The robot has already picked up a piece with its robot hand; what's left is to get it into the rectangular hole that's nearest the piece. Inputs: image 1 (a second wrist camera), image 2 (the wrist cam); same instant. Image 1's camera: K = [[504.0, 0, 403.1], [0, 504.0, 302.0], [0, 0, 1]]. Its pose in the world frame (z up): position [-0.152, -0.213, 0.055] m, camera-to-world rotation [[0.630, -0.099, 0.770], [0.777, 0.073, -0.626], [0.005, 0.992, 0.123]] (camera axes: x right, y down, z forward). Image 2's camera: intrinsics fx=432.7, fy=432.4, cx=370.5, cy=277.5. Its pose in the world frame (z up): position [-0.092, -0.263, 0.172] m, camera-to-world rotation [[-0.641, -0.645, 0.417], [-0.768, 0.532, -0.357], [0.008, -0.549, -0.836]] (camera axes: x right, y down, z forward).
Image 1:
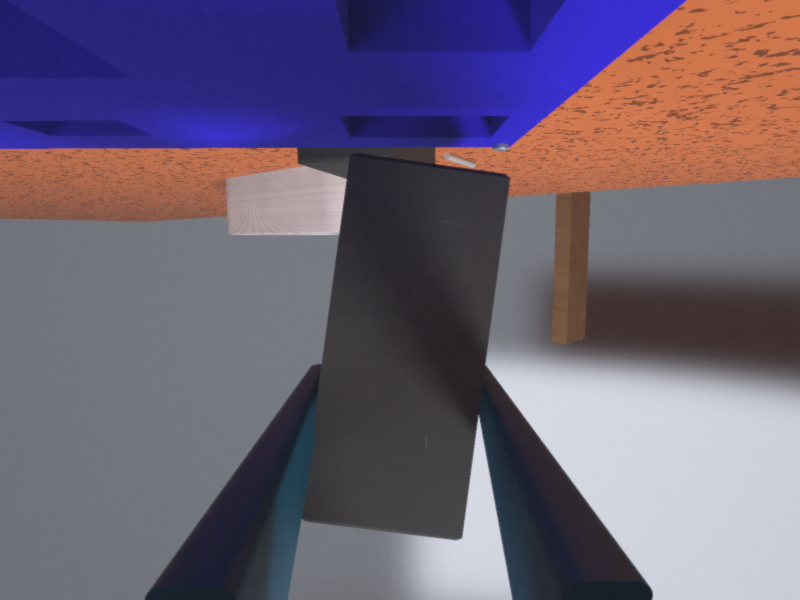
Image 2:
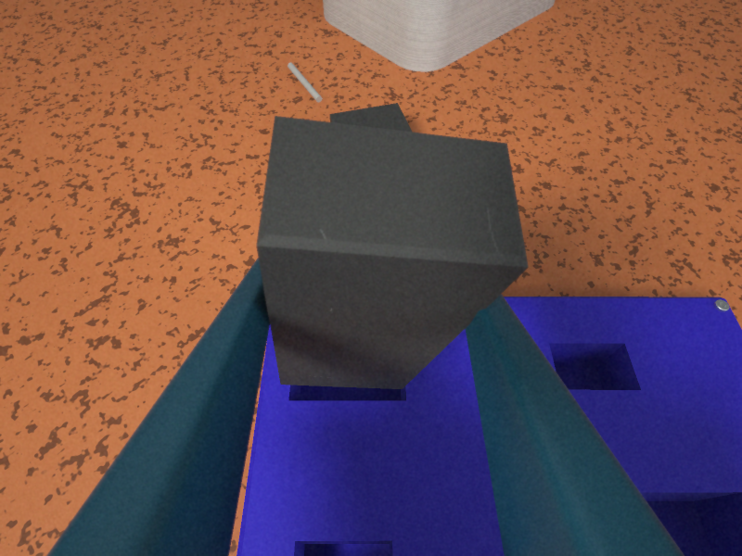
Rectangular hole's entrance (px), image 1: (422,127)
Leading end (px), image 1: (427,174)
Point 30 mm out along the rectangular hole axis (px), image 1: (422,243)
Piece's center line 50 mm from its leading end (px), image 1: (402,362)
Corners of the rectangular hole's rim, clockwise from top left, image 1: (339,116), (510,115), (490,137), (349,137)
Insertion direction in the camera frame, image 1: [-0.01, -0.99, -0.12]
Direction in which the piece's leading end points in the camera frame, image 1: [0.13, -0.99, 0.01]
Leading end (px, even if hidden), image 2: (343,351)
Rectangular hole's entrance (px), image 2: (348,365)
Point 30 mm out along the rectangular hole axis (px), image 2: (345,327)
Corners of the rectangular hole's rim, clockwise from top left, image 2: (295,333), (403,333), (406,400), (288,400)
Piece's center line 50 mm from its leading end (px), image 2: (363,291)
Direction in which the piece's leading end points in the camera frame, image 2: [-0.15, 0.43, 0.89]
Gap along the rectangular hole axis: 11.9 mm
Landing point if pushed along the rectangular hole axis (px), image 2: (344,365)
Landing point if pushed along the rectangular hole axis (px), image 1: (427,127)
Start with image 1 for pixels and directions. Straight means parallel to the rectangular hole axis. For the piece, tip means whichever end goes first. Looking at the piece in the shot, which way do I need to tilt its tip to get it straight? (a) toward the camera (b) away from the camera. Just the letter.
a
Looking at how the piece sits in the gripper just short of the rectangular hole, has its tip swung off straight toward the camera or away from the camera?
Its tip has swung 7.7° away from the camera.
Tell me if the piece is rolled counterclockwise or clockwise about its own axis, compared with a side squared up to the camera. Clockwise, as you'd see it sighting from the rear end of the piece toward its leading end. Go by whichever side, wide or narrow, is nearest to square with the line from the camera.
Clockwise
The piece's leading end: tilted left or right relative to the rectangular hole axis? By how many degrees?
Right, 7.6°
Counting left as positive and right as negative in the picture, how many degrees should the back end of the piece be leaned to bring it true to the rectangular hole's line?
-7.6°
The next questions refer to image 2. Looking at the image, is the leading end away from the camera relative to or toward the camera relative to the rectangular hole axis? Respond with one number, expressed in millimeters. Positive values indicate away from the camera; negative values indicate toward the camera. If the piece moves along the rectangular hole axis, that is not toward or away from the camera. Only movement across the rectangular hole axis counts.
0.3
